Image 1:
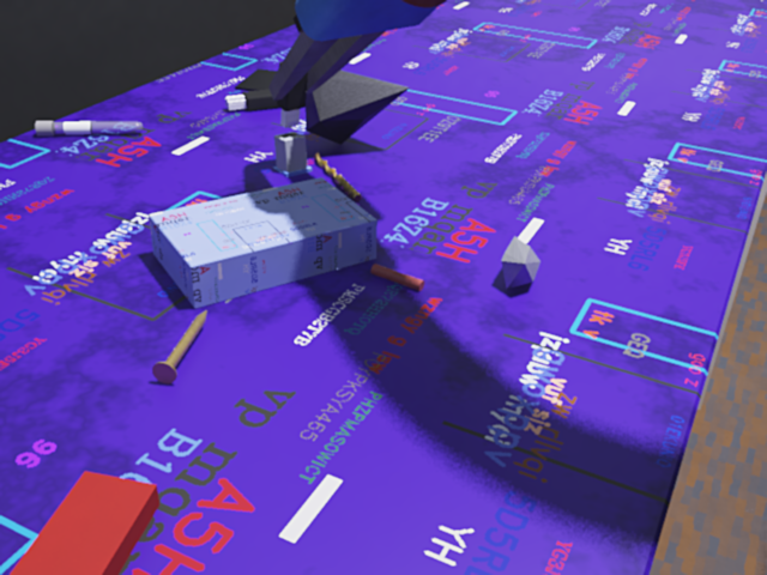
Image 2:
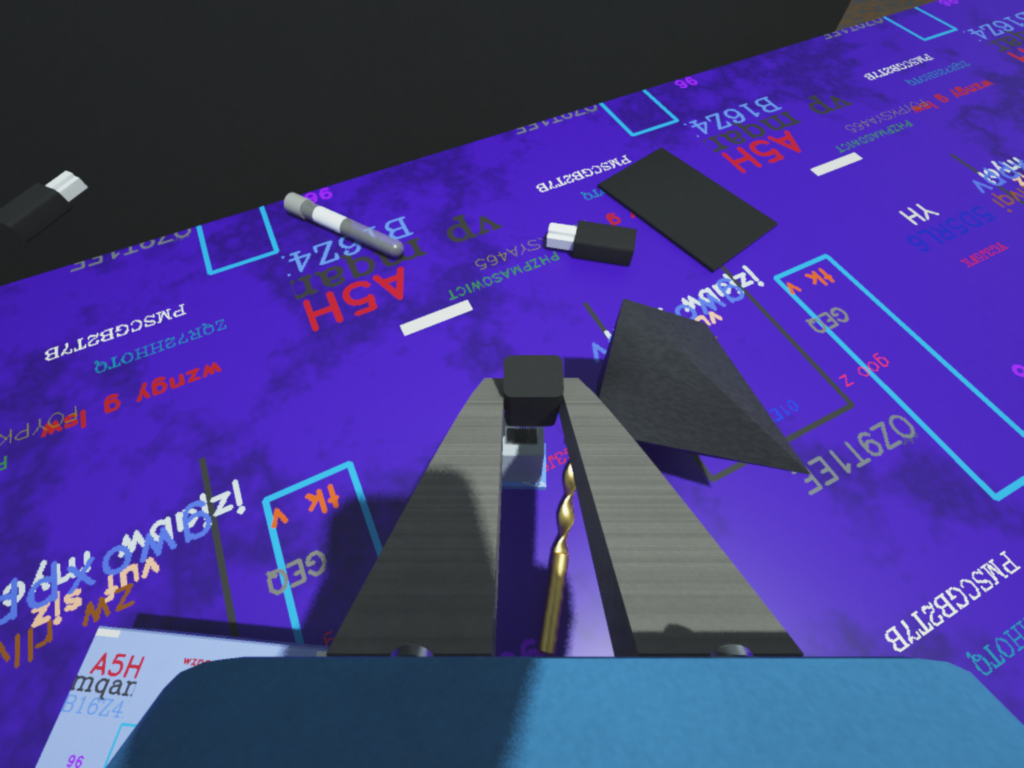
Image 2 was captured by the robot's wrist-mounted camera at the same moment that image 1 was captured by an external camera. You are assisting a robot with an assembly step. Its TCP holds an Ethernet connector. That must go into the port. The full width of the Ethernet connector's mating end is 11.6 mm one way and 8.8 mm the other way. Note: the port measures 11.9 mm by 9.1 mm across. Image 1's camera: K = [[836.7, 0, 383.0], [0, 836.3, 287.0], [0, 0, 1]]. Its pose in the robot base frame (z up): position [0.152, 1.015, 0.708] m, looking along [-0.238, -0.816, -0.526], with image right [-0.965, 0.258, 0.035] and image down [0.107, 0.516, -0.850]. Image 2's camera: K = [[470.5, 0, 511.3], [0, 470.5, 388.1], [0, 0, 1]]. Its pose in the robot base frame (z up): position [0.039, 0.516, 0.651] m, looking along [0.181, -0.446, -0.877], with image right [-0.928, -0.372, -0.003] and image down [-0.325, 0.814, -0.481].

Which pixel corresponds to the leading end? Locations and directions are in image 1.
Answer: (289, 124)

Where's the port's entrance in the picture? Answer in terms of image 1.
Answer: (289, 135)

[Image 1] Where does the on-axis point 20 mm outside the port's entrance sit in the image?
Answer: (287, 108)

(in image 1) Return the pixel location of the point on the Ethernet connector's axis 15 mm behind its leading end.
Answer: (291, 106)

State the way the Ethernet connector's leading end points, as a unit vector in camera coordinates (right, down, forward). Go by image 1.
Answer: [-0.12, 0.77, 0.63]

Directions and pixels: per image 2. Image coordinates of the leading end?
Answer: (529, 420)

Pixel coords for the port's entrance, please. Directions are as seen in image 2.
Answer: (521, 435)

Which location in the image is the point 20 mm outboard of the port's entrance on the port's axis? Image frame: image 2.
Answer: (522, 407)

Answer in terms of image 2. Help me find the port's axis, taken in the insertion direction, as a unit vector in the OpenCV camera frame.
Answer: [0.00, 0.59, 0.81]

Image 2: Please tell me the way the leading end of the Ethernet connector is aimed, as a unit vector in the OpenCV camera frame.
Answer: [0.01, 0.34, 0.94]

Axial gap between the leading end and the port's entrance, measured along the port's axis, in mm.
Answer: 6.9 mm

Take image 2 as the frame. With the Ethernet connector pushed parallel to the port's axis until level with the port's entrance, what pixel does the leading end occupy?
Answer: (528, 429)

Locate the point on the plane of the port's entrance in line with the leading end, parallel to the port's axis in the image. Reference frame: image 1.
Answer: (290, 134)

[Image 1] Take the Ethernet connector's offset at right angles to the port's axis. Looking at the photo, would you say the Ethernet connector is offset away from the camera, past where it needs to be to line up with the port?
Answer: Yes

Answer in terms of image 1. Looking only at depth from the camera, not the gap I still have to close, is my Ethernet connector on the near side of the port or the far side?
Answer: It's on the far side.

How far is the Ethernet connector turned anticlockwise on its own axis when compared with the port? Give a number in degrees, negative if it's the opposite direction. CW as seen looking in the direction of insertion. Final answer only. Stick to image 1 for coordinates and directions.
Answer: 2

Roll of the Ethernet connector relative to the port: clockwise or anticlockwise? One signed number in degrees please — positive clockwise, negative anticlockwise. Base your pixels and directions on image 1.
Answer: -2

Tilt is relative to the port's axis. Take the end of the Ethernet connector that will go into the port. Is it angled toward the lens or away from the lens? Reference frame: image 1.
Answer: Away from the lens

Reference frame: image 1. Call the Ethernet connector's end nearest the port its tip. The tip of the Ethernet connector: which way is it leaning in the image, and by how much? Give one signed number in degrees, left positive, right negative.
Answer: 7°

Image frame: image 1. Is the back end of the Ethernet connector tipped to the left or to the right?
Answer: right
